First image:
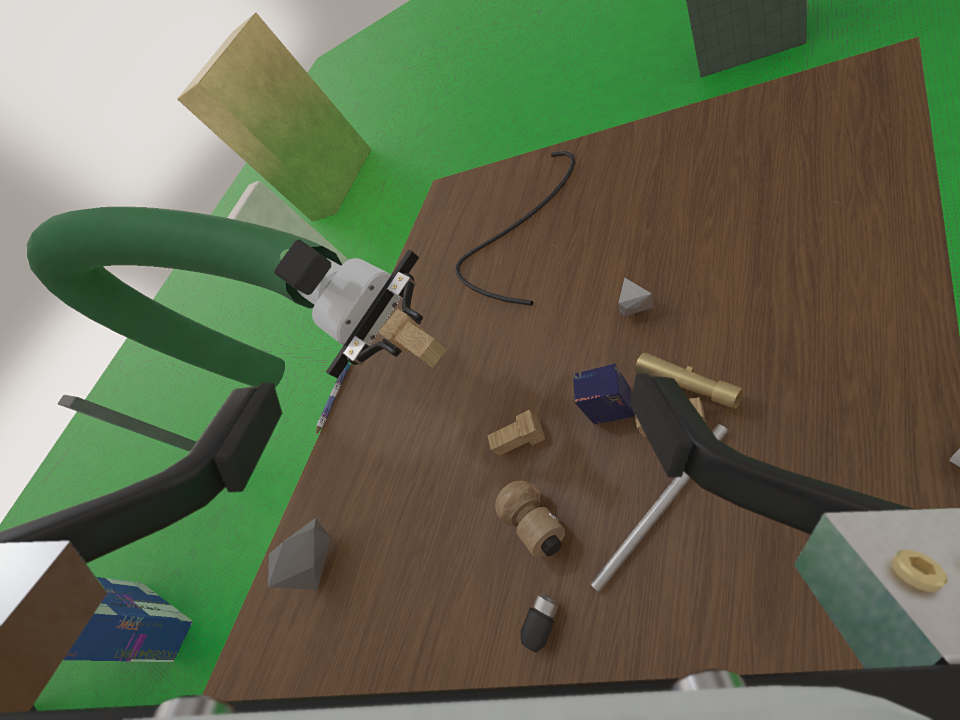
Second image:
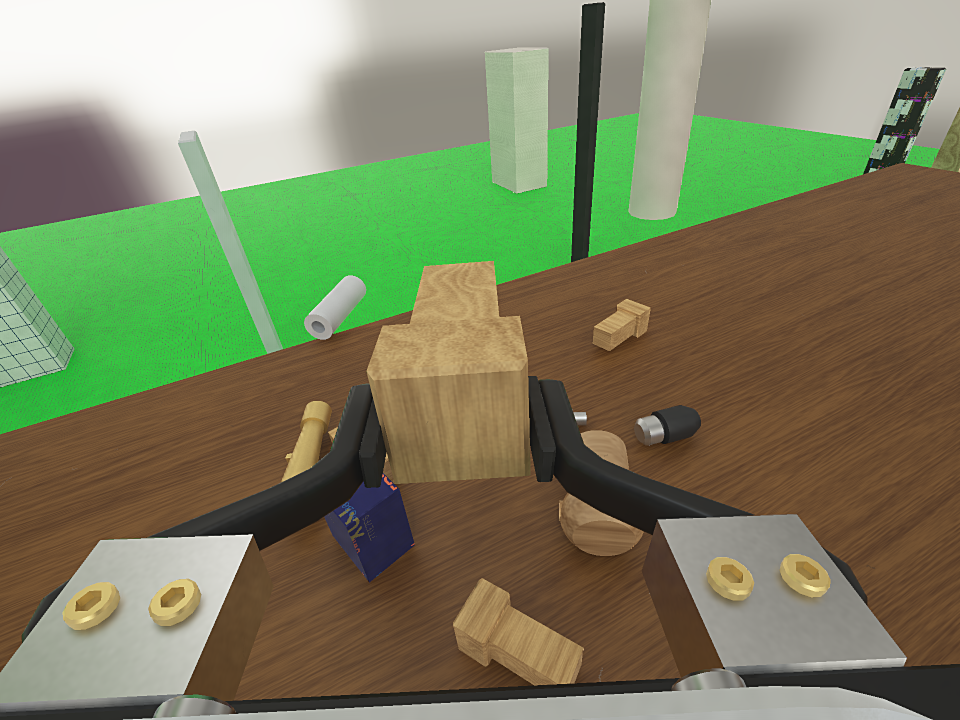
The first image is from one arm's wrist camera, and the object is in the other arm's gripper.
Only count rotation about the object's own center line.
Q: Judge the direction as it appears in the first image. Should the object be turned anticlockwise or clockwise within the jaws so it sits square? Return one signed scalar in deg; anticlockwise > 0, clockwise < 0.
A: 4
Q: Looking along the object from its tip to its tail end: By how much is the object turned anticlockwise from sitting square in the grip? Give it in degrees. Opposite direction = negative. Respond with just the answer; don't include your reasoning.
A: -4
